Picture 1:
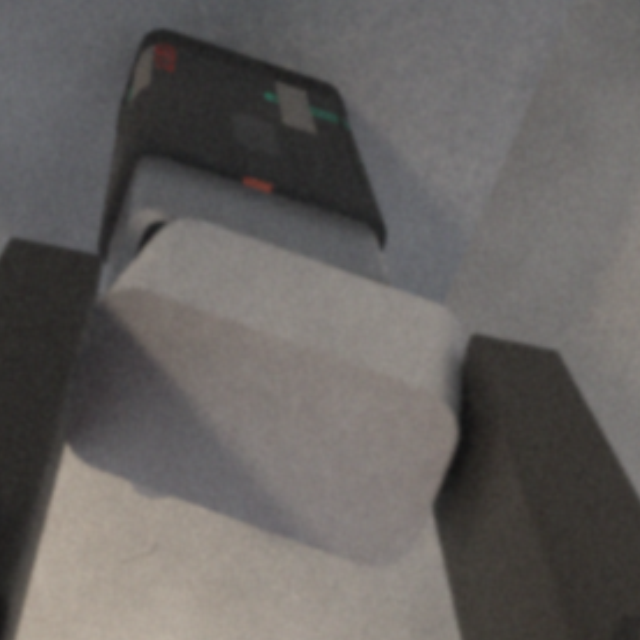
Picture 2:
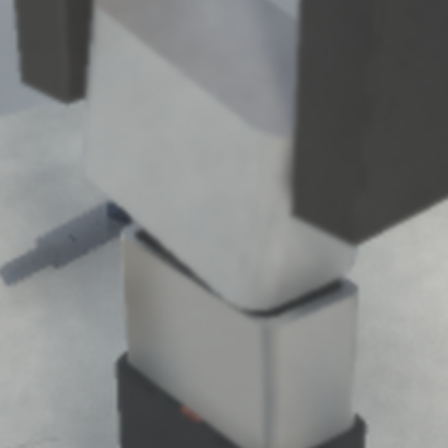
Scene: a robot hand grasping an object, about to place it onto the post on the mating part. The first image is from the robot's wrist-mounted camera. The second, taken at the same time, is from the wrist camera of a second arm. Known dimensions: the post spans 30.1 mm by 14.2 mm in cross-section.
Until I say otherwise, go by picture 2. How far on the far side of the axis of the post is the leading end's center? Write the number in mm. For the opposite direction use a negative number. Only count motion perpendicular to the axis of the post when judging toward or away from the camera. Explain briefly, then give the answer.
Picture 2: leading end at (214, 212), post at (235, 259)
Picture 1: leading end at (292, 340), post at (248, 304)
Let g be the gap along the axis, d the offset away from picture 2's camera, and s the offset to the right in picture 2
s ≈ -2.4 mm
In picture 2 it looks 5.6 mm out along the axis: 0.88 g + 0.48 d = 5.6
In picture 1 it looks 4.2 mm out along the axis: 0.4 g + 0.8 d + 0.45 s = 4.2
Solving: g = 3.8 mm, d = 4.7 mm
Answer: 4.7
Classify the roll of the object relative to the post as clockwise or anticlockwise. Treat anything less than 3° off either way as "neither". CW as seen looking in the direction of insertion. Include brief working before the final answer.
Across its leading end, its midline runs from (152, 237) to (273, 188)
Matched to the post, that would run from (150, 235) to (275, 189)
So it's rolled about 2° anticlockwise
Answer: neither
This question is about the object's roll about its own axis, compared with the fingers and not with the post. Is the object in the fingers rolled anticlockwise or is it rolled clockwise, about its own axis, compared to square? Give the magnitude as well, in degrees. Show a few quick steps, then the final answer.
Across its leading end, its midline runs from (152, 237) to (273, 188)
Square in the fingers, that would run from (156, 240) to (269, 185)
So it's rolled about 4° clockwise
Answer: clockwise, 4°
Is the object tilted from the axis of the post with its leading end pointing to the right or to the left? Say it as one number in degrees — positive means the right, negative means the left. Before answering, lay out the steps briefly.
Leading end at (214, 212)
20 mm back along its center line: (235, 70)
If it were straight, that would be at (212, 55)
The difference has a component of 23.0 px to the right
At about 8.87 px/mm, that's 23.0 / 8.87 = 2.6 mm
Its rear end leans asin(2.6 / 20) = 7° that way, so its leading end points to the left
Answer: -7
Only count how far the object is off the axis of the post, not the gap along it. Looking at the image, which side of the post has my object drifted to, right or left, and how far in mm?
Left, 2.4 mm
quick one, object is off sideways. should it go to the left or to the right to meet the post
to the right
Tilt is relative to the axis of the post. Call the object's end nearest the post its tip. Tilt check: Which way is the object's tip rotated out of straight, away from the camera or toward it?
The tip is rotated 10° away from the camera.
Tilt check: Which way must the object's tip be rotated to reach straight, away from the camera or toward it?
The tip must be rotated 10° toward the camera.
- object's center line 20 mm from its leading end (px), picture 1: (261, 414)
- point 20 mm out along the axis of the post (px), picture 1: (255, 388)
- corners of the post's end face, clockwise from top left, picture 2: (114, 230), (206, 197), (366, 289), (269, 331)
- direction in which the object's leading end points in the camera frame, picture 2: [-0.13, 0.79, 0.60]
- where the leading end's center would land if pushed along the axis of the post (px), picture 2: (215, 240)
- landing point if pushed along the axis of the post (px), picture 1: (290, 325)
